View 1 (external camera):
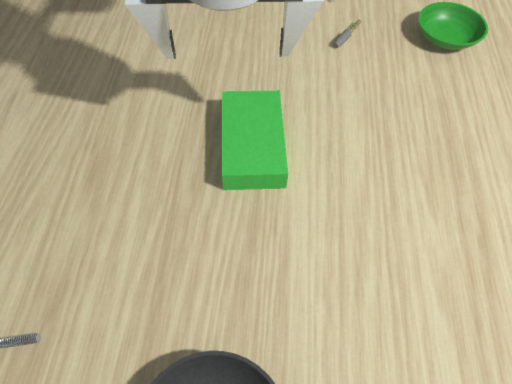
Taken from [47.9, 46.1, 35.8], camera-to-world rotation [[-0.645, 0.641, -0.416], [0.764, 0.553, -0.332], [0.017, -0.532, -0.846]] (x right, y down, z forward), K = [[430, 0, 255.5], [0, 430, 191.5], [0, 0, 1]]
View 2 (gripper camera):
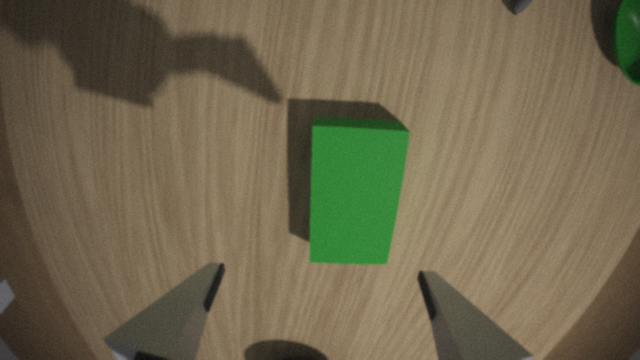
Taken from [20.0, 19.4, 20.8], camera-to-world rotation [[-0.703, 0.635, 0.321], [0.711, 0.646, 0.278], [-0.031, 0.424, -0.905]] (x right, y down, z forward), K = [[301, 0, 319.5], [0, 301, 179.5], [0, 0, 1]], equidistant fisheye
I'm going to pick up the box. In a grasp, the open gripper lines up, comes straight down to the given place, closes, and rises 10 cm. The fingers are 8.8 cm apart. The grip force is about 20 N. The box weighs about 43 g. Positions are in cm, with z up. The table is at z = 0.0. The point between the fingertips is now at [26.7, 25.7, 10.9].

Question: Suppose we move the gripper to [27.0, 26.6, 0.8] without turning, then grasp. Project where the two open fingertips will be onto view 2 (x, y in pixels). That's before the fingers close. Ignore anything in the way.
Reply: [272, 186] and [389, 190]

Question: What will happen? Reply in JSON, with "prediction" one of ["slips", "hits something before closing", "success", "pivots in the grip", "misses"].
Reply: {"prediction": "hits something before closing"}
